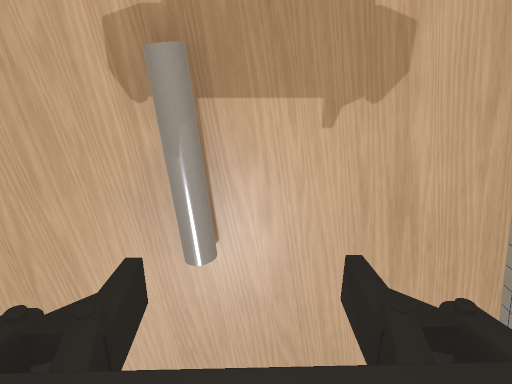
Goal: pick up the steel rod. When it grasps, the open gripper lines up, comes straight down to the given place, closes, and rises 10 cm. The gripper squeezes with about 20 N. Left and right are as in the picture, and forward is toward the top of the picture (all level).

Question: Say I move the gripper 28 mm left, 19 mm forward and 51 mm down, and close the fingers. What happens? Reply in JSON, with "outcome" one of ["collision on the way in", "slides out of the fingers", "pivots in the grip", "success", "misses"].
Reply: {"outcome": "misses"}

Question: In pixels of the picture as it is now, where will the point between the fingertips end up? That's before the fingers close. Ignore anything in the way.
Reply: [178, 171]

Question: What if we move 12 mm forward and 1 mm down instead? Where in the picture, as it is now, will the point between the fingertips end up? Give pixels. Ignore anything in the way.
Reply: [244, 242]

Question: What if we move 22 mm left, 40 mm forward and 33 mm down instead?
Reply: [182, 129]

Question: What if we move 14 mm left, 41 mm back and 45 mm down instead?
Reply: [215, 295]

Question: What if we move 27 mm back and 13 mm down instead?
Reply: [245, 318]

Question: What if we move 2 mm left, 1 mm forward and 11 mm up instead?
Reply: [236, 300]

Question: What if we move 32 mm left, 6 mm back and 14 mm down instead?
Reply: [154, 271]
